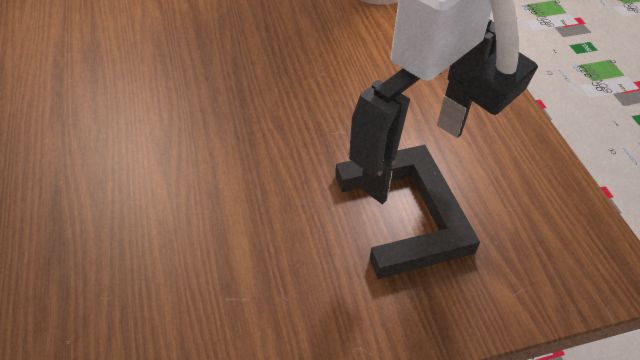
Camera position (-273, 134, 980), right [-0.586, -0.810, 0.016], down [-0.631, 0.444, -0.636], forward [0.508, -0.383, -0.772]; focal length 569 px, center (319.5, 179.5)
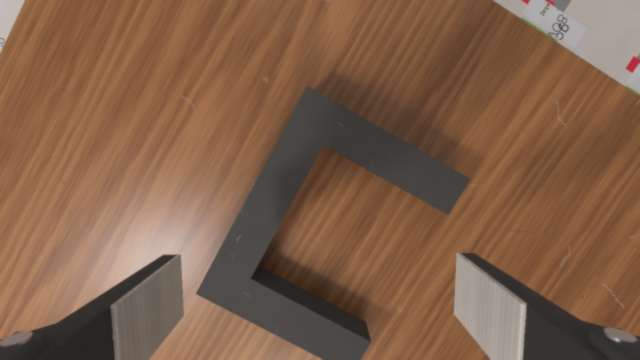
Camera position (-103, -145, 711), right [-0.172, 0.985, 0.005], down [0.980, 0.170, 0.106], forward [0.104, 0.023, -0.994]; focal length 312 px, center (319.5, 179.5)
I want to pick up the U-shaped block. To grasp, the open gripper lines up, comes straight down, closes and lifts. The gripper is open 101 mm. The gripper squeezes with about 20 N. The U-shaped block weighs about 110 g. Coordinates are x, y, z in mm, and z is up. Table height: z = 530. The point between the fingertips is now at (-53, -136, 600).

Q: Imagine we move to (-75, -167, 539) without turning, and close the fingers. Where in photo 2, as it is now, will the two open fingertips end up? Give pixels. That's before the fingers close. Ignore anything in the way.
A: (180, 190) and (361, 189)

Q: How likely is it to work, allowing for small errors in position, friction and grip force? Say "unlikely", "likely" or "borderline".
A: unlikely

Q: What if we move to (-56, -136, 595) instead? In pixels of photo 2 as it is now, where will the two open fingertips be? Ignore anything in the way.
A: (189, 271) and (451, 270)

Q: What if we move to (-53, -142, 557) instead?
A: (207, 245) and (405, 244)

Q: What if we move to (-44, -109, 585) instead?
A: (257, 299) and (495, 298)
